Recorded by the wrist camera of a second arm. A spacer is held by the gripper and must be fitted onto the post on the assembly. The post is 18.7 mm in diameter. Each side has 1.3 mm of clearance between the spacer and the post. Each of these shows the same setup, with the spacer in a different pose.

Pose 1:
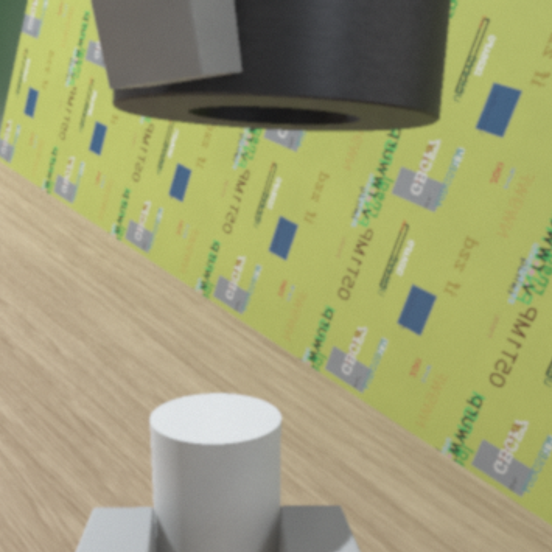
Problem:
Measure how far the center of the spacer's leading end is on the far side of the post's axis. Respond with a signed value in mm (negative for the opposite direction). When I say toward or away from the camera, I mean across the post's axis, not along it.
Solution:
-2.8

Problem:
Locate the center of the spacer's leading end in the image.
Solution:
(273, 116)

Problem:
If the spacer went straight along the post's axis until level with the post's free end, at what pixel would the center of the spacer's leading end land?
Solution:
(271, 424)

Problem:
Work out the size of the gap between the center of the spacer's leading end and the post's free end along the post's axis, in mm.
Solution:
41.3 mm

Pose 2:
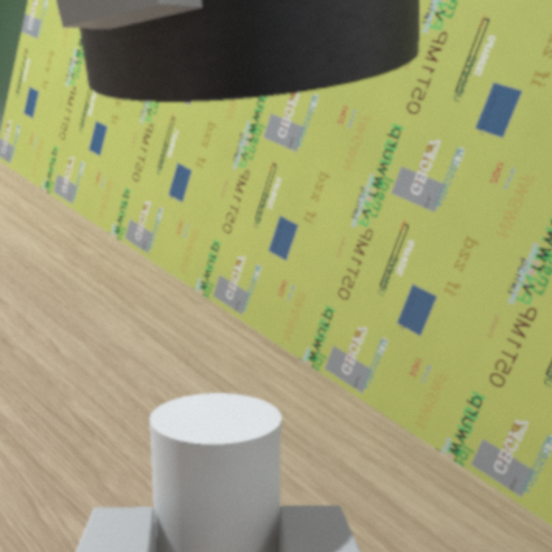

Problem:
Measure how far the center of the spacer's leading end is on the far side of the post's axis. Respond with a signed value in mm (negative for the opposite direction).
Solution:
-2.6

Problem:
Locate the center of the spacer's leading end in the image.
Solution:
(251, 66)

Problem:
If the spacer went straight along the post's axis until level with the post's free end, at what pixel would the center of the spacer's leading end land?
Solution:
(251, 423)

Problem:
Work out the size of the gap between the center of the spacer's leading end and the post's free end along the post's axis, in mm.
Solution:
47.1 mm

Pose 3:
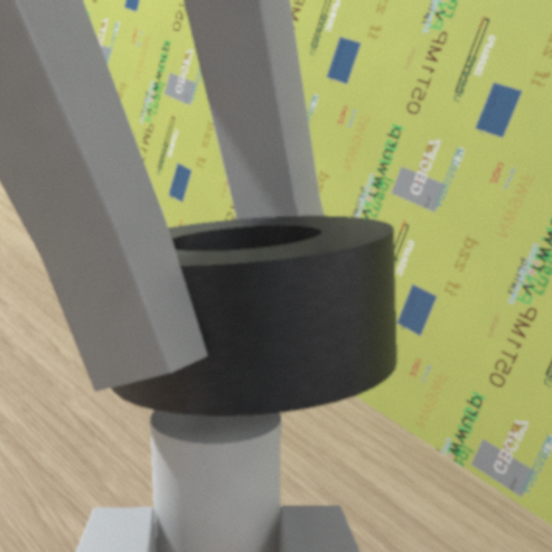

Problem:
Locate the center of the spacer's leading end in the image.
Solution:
(251, 368)

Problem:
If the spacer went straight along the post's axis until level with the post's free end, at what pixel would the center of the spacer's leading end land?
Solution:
(251, 416)

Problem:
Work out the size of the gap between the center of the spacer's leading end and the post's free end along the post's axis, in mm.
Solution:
7.2 mm

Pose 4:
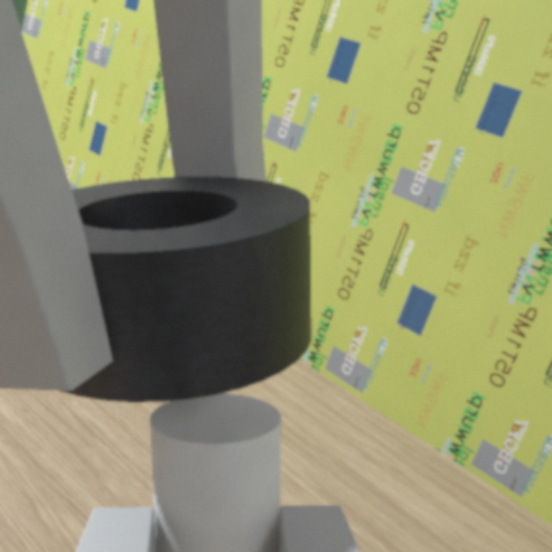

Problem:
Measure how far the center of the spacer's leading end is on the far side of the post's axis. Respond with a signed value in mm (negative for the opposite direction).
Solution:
-0.1

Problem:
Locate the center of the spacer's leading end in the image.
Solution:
(166, 340)

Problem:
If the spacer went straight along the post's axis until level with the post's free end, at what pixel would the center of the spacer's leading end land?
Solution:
(169, 418)

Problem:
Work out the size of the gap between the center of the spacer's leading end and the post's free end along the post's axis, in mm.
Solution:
11.7 mm

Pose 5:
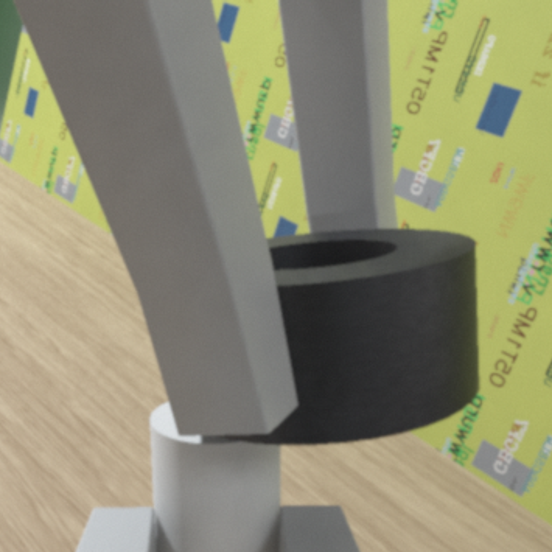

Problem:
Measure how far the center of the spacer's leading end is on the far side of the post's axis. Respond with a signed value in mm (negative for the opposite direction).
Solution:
-6.1

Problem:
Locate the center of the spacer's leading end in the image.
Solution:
(322, 391)

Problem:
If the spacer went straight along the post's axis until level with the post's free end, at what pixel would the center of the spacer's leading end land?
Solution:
(321, 435)

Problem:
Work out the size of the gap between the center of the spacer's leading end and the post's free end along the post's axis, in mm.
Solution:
6.3 mm

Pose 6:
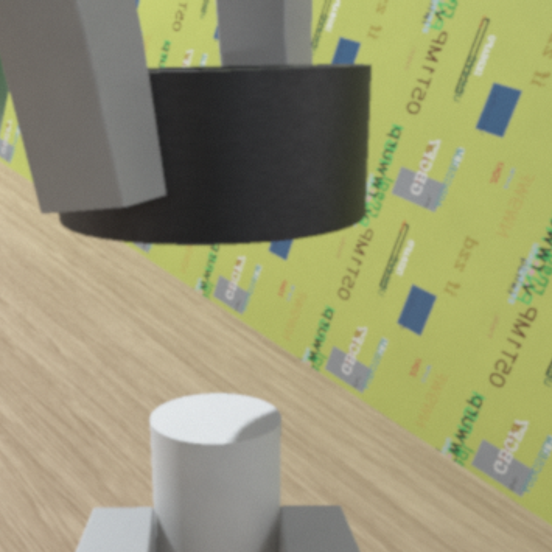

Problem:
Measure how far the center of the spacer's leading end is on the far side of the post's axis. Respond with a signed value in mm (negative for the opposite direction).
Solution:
0.0

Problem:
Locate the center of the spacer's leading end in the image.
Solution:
(211, 215)

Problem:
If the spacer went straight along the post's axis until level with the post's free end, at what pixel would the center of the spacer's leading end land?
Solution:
(215, 417)

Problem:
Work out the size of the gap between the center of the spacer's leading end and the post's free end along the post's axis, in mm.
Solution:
28.7 mm

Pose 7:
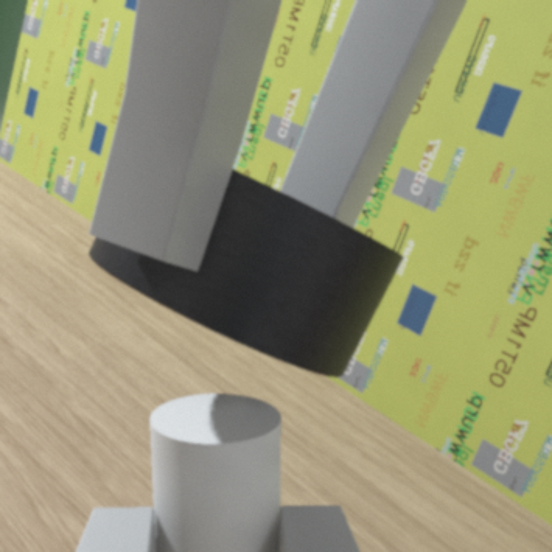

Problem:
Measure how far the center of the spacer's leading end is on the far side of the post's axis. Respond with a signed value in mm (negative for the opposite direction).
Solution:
5.1

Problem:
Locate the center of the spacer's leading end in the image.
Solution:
(216, 313)

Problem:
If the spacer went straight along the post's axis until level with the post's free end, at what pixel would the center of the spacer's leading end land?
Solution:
(217, 403)

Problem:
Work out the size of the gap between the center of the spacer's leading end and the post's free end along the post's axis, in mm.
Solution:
13.8 mm

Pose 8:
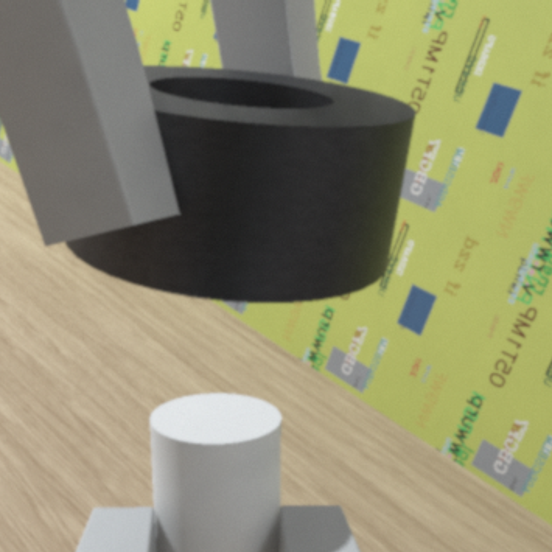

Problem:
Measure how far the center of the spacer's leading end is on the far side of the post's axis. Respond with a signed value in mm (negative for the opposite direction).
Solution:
-8.1

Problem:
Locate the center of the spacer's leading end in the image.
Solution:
(225, 244)

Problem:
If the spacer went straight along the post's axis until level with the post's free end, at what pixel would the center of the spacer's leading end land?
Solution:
(228, 440)

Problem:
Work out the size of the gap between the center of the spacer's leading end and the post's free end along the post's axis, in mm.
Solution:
26.4 mm
